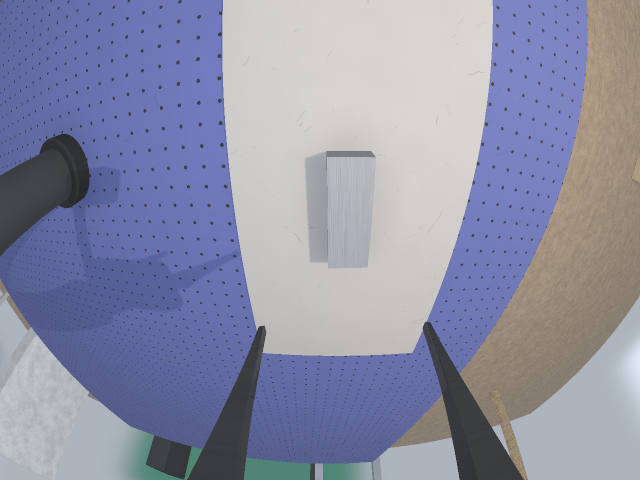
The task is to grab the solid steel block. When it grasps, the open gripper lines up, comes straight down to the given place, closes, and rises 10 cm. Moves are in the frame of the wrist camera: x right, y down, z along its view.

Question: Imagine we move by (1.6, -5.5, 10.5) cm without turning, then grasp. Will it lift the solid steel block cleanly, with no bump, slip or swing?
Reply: No.

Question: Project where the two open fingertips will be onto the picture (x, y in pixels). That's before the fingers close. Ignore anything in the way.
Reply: (309, 222) and (396, 222)

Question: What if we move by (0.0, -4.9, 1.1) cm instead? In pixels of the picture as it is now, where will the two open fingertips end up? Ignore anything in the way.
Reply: (268, 222) and (418, 221)

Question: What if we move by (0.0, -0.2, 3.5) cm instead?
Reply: (277, 306) and (402, 304)

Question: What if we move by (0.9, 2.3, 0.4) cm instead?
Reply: (288, 369) and (432, 362)

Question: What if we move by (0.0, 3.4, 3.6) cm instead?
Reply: (279, 360) and (398, 358)

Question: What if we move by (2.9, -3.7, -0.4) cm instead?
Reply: (328, 249) and (482, 247)

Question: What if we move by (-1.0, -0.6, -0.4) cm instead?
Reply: (241, 318) and (406, 317)

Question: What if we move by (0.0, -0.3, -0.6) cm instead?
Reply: (262, 326) and (429, 322)

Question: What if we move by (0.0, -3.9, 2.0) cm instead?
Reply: (271, 244) and (412, 243)
